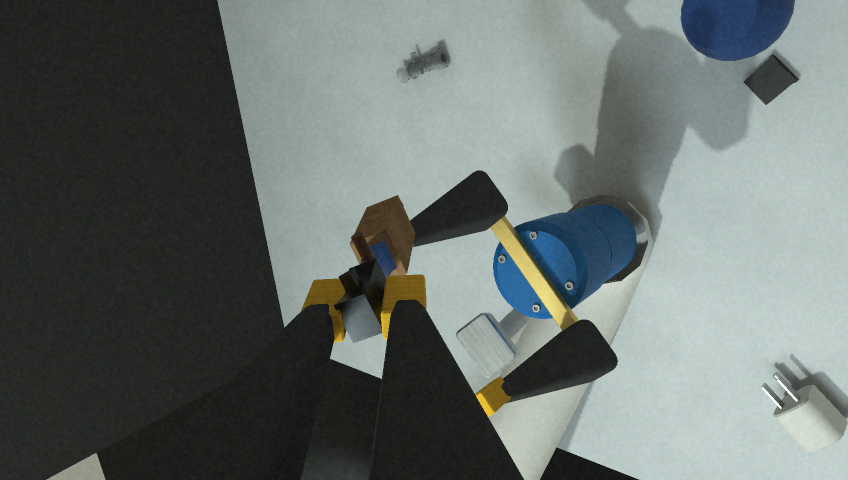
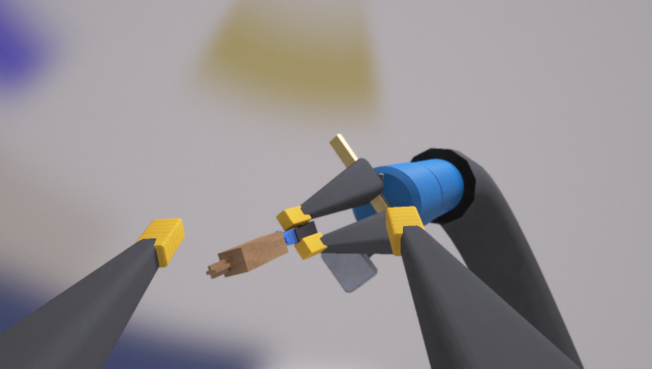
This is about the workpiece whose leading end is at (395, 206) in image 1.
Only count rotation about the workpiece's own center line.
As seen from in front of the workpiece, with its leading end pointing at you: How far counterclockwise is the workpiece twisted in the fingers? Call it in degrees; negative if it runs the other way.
-20
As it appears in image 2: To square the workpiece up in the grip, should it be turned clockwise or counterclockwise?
Counterclockwise
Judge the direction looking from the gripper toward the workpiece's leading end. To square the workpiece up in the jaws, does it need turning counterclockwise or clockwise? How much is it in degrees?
Clockwise, 20°
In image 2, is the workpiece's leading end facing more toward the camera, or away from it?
Toward
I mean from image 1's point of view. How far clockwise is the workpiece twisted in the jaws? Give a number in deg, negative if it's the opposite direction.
-20
